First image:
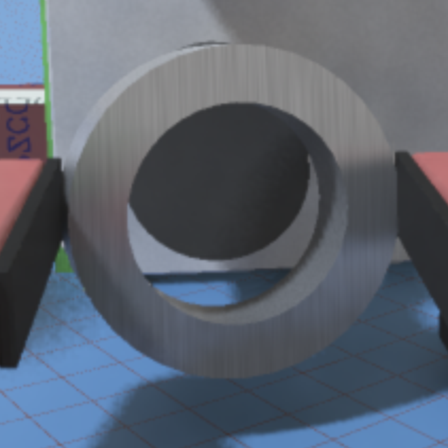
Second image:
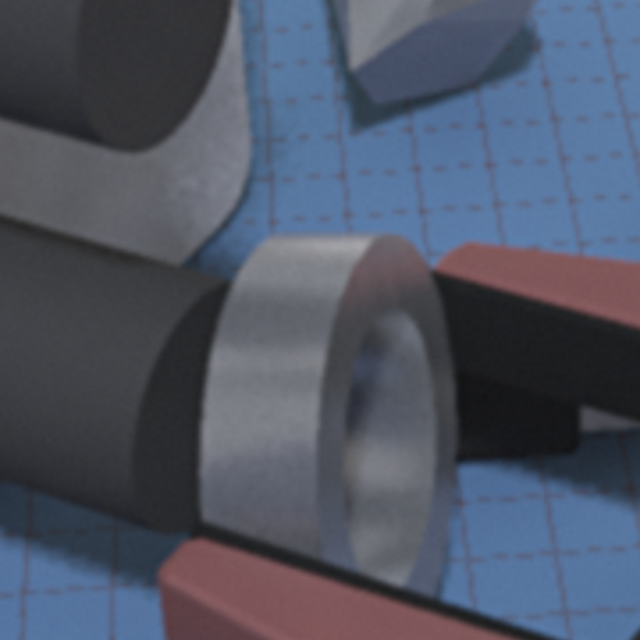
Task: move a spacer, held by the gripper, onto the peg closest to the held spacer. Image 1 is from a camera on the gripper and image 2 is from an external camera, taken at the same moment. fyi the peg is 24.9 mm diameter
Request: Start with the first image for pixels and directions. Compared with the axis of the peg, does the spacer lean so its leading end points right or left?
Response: left

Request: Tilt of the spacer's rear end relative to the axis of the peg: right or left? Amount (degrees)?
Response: right, 13.0 degrees

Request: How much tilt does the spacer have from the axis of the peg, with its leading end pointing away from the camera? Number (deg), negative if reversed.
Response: 7.9

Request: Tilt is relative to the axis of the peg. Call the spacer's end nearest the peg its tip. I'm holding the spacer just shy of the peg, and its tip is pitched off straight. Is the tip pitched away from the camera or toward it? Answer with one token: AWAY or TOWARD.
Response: AWAY

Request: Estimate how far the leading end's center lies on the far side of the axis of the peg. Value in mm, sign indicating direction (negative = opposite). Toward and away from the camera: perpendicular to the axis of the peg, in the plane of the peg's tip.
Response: 2

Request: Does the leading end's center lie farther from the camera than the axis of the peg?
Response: yes
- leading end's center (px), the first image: [218, 203]
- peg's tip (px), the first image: [216, 173]
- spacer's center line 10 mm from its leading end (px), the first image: [238, 213]
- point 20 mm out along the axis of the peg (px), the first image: [219, 216]
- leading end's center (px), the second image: [282, 447]
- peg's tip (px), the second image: [203, 409]
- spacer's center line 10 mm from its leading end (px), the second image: [383, 450]
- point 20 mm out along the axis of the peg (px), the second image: [389, 467]
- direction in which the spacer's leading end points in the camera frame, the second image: [-0.95, -0.02, 0.31]
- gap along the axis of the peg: 8 mm
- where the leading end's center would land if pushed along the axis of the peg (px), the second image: [205, 423]
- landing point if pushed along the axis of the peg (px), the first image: [216, 185]

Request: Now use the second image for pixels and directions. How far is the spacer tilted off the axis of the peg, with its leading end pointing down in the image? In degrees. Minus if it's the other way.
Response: 14.8

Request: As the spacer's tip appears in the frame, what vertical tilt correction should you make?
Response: Tip tilted up
